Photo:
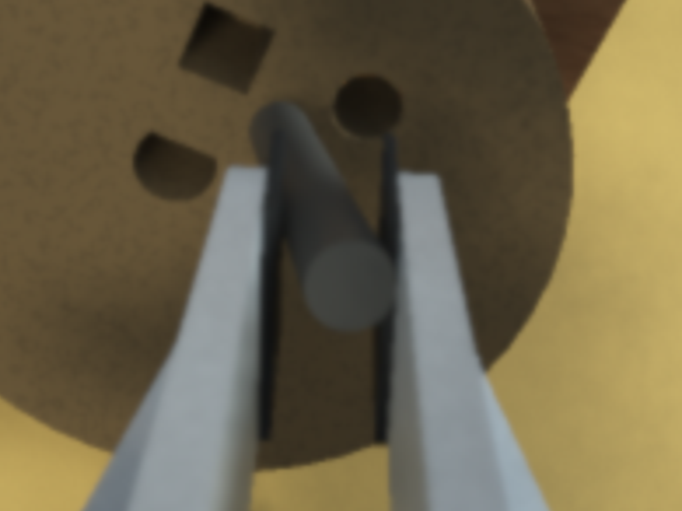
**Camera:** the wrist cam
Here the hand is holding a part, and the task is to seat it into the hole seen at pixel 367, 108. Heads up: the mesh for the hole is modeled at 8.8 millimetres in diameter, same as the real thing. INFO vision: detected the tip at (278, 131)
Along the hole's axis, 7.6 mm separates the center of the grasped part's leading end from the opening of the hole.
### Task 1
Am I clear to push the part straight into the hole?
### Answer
Not yet. Tilt the part's rear end 9 degrees left and 13 degrees away from the camera, pivoting on its tip. Move the part 11 mm right. Then guide it straight in.

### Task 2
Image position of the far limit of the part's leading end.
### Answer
(278, 160)

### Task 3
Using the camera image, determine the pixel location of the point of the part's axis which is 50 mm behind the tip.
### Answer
(343, 269)

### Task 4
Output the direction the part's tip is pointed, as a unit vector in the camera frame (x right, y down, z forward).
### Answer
[-0.11, -0.15, 0.98]

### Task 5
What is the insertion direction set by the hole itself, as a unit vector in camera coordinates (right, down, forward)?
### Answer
[0.05, -0.35, 0.93]

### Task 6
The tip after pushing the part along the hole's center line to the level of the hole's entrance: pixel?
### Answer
(282, 105)

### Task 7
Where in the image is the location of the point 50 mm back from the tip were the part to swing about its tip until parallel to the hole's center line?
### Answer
(244, 385)
